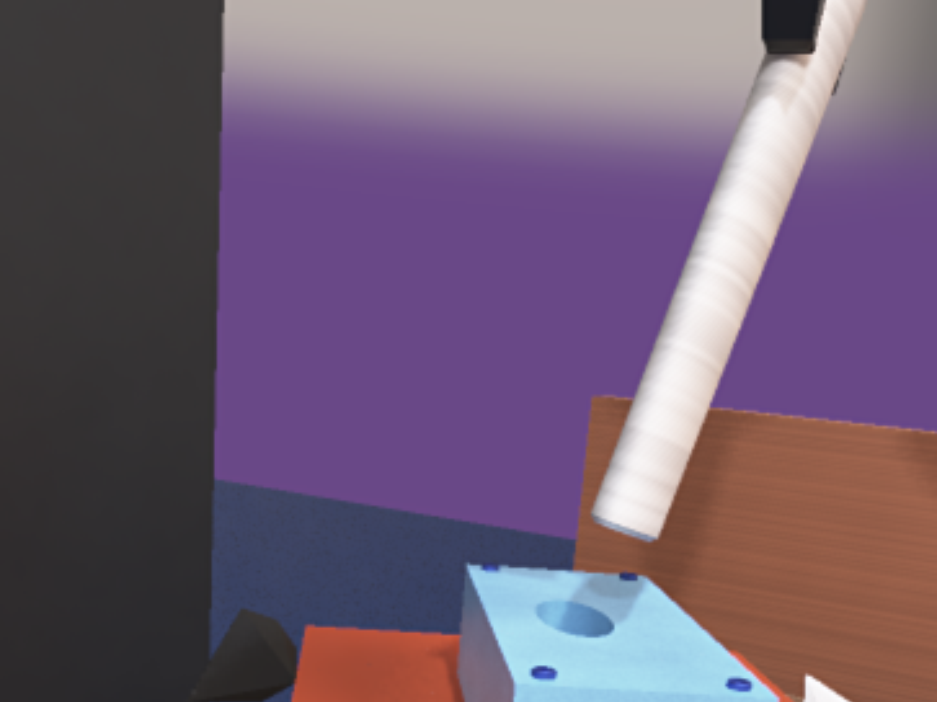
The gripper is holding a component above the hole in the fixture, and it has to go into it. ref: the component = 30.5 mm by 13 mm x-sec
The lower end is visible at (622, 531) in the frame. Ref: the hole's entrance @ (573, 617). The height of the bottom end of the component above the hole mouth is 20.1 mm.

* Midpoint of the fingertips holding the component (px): (800, 74)
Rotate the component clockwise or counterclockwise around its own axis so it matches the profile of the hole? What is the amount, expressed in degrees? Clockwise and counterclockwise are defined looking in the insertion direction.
Counterclockwise, 25°
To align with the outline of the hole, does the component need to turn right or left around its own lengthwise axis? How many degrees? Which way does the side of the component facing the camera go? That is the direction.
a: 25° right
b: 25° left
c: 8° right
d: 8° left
a
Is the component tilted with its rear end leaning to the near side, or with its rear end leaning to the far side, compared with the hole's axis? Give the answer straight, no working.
Far side
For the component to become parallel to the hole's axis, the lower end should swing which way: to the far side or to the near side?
Far side
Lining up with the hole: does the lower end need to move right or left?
Left
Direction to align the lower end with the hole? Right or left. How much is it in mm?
Left, 8 mm
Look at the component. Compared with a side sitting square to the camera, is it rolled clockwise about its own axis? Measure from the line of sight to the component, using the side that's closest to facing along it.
Yes
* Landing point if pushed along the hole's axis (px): (611, 629)
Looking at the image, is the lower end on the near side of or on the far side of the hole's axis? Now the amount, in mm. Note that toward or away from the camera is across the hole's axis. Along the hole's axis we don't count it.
Can't tell exactly from this view: probably between 11 mm to the near side and 0 mm. I'd look again from closer, or from another side.
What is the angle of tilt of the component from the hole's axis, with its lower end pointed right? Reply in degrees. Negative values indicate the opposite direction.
-15
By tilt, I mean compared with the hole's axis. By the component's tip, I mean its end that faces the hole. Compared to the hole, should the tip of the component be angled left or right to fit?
Right.
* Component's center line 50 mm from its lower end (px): (717, 285)
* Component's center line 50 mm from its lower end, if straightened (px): (654, 266)
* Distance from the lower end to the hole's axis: 11 mm
